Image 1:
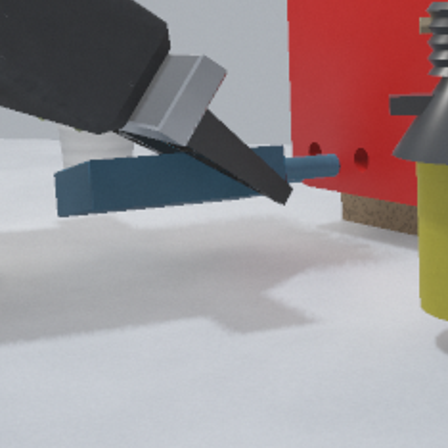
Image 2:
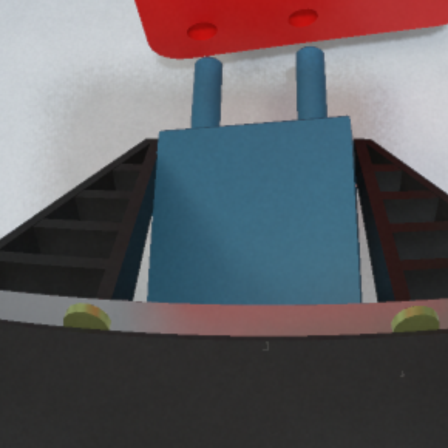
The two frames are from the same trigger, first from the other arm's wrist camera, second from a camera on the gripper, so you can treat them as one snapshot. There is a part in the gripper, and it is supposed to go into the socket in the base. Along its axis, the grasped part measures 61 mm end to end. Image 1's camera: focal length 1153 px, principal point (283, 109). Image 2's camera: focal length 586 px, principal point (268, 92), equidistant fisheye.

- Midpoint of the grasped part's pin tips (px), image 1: (318, 168)
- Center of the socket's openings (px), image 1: (337, 156)
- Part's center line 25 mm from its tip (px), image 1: (223, 176)
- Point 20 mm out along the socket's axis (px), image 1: (269, 164)
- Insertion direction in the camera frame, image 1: [0.83, -0.07, 0.55]
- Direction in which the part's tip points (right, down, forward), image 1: [0.91, -0.06, 0.41]
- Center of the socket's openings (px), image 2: (252, 24)
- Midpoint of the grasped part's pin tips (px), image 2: (258, 57)
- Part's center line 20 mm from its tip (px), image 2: (257, 157)
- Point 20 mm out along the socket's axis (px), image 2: (269, 119)
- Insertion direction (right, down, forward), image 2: [-0.16, -0.87, 0.47]
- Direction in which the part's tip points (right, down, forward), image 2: [0.00, -0.88, 0.48]
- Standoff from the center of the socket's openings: 5.9 mm
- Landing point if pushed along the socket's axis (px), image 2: (254, 31)
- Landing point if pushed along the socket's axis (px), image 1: (338, 165)
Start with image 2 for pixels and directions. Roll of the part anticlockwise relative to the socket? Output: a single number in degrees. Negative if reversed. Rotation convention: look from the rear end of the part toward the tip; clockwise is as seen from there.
11
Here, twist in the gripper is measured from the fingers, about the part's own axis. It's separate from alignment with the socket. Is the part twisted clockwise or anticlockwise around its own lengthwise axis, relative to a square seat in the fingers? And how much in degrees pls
11° anticlockwise
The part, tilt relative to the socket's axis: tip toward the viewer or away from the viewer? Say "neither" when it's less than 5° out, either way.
neither
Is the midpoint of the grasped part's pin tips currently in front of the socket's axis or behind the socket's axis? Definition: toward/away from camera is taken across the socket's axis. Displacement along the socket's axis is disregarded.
Behind
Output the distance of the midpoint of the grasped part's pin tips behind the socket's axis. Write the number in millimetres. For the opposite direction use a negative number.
2.3
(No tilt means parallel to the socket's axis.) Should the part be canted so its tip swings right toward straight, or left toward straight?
Left
